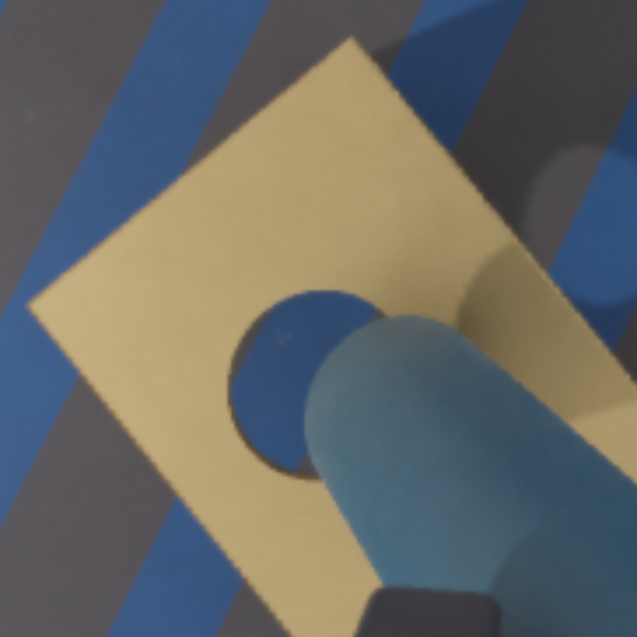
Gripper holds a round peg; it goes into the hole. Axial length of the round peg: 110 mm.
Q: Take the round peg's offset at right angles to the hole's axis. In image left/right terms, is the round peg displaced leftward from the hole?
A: No
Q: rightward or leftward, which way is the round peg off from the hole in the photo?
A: rightward
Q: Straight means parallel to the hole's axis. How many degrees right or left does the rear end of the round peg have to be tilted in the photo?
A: 13° left.
